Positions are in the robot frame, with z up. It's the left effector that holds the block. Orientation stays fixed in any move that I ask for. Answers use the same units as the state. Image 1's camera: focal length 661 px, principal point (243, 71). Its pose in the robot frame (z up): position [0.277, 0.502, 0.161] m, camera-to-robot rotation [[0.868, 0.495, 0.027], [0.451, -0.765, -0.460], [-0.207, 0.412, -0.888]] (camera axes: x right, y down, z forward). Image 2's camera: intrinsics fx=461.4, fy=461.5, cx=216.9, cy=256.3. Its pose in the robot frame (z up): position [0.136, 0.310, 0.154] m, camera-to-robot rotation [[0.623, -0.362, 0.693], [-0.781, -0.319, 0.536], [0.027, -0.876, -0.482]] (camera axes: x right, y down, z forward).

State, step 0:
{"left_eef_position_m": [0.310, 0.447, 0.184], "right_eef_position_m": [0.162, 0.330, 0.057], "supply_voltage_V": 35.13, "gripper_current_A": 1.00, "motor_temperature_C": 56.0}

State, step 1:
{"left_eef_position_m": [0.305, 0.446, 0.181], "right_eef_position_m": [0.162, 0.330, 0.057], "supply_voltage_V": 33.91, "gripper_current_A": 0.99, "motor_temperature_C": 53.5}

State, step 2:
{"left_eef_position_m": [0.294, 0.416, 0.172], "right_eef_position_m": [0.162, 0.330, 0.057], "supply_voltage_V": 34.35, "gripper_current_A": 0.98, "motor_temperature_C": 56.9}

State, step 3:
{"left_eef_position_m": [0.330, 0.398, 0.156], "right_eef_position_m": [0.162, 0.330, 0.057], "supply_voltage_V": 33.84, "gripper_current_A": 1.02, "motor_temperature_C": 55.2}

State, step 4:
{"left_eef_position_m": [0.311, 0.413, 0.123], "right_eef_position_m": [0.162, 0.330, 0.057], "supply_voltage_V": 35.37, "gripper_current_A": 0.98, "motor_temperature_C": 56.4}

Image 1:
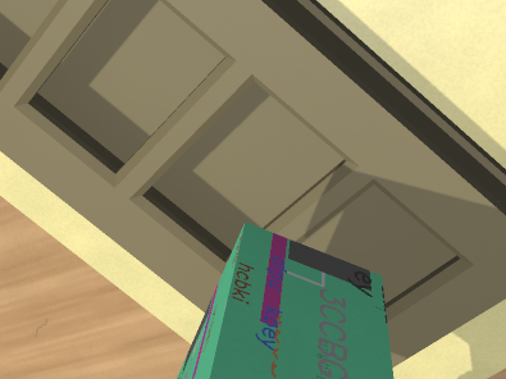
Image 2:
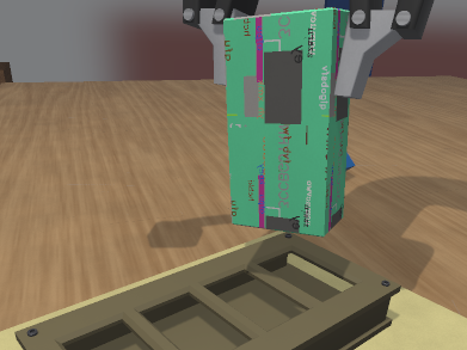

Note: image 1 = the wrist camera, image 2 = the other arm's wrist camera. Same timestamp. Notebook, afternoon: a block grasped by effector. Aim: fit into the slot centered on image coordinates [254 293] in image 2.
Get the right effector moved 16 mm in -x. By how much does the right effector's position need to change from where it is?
[-0.016, 0.000, 0.000]
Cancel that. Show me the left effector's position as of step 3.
[0.330, 0.398, 0.156]
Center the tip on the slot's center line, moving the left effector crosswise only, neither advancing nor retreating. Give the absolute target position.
[0.294, 0.417, 0.123]
